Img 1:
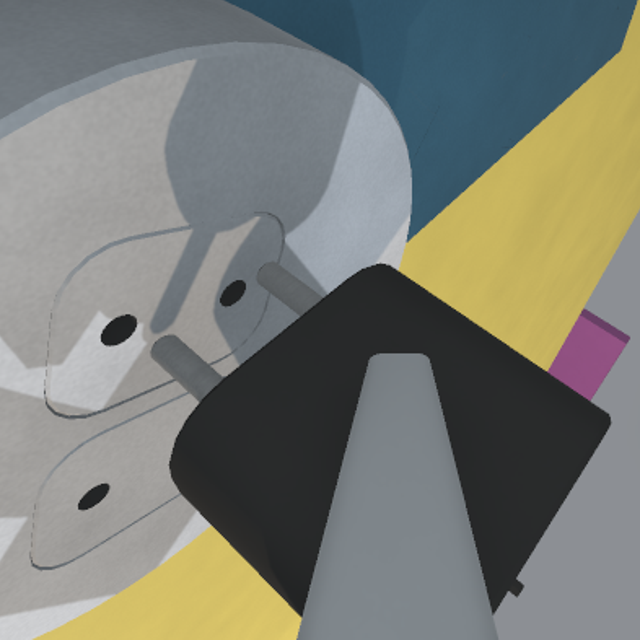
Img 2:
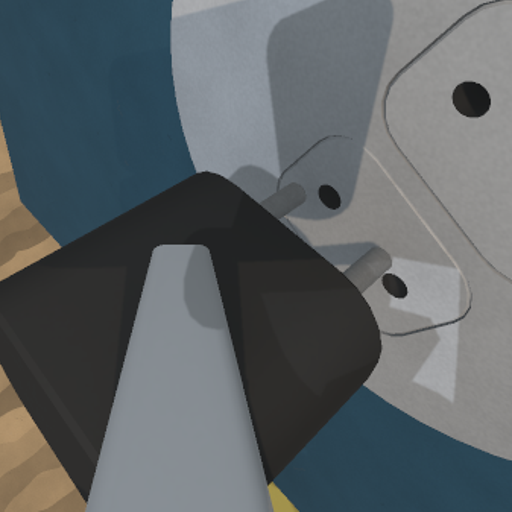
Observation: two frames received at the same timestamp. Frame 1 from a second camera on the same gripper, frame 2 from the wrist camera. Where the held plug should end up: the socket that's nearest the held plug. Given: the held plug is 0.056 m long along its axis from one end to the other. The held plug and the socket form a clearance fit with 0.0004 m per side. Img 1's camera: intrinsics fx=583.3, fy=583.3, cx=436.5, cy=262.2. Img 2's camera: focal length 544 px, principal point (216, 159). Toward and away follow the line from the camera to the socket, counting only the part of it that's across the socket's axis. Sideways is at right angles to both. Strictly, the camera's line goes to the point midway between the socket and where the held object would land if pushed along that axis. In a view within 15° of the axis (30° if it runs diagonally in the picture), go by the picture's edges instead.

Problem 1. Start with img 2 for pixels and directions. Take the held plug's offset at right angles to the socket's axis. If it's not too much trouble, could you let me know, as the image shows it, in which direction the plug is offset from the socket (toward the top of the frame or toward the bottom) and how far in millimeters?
Toward the top of the frame, 4.9 mm
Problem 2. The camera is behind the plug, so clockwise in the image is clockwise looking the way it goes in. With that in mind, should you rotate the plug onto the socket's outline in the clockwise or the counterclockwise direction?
Rotate it in the clockwise direction.
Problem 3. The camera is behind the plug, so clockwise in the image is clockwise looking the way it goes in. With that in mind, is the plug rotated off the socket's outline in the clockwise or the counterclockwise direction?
It's rotated off in the counterclockwise direction.
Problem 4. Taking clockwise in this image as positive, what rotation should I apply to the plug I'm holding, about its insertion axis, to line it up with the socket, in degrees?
+25.1°
